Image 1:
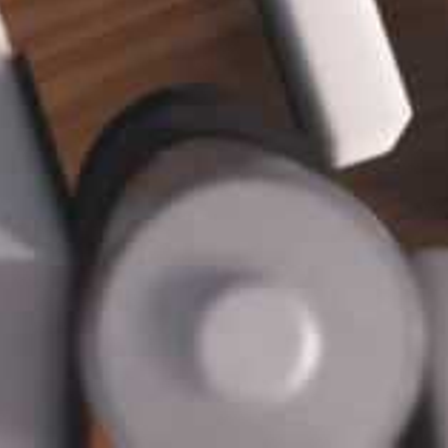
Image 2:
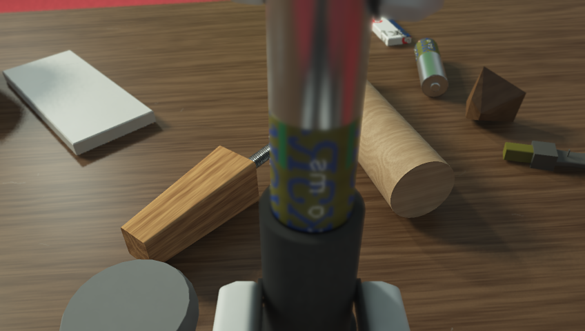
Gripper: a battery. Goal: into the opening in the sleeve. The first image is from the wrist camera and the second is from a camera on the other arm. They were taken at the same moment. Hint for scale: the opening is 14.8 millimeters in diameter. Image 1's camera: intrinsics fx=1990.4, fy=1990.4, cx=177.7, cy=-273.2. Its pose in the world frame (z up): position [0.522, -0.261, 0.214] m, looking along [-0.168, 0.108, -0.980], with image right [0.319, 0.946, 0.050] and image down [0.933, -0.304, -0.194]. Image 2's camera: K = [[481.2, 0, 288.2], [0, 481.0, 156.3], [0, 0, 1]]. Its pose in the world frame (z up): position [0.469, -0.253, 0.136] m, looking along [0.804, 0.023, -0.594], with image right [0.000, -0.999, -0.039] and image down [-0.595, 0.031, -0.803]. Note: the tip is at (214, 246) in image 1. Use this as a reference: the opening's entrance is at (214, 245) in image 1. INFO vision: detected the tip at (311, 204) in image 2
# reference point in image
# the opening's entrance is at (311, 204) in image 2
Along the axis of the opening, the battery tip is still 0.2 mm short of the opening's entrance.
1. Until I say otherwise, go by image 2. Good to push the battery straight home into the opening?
Yes. It's lined up and straight, so slide it straight in.
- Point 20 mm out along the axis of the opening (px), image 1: (226, 272)
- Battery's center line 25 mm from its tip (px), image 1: (229, 281)
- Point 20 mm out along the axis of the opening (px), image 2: (315, 106)
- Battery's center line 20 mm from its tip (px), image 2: (315, 105)
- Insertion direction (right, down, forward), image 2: [0.00, 0.81, 0.59]
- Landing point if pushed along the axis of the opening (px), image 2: (311, 204)
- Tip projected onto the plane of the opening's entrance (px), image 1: (214, 245)

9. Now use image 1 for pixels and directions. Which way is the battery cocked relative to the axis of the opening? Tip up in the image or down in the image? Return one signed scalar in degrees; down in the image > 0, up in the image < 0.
0
